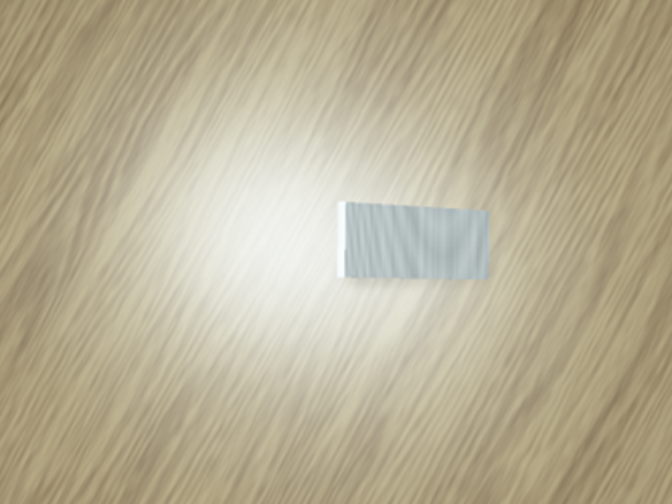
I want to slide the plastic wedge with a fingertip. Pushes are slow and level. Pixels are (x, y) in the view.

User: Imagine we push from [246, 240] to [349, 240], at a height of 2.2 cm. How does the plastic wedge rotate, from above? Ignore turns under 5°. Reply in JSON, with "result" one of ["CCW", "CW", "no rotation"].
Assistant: {"result": "no rotation"}
